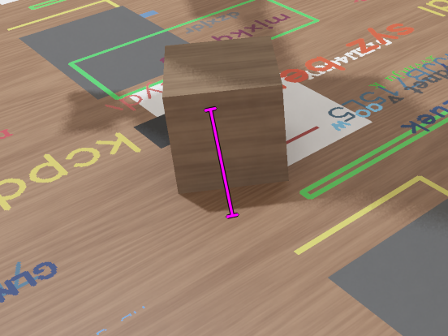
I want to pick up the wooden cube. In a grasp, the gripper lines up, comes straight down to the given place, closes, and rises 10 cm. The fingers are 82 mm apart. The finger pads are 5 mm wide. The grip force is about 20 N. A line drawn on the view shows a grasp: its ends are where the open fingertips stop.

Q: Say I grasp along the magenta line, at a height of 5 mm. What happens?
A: It's held firmly, and lifts cleanly.
